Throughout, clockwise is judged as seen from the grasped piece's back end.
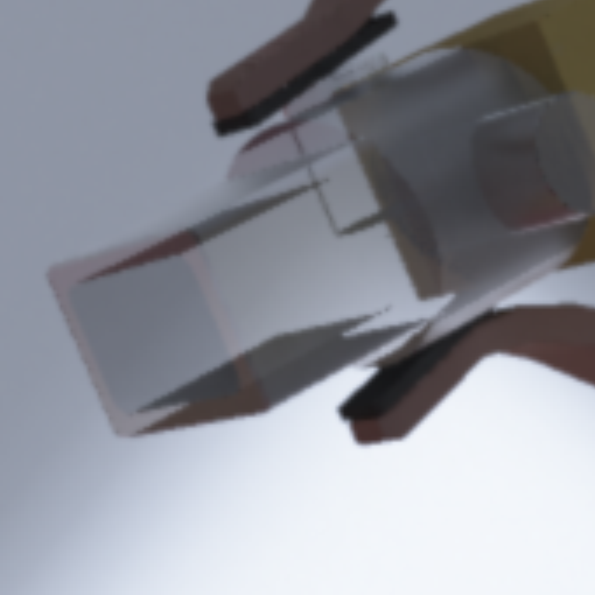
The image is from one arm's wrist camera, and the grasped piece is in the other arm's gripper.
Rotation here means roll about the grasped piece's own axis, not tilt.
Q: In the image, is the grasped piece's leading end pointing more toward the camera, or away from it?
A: toward
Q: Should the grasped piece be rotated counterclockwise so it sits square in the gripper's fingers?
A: yes
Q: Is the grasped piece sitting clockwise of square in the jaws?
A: yes
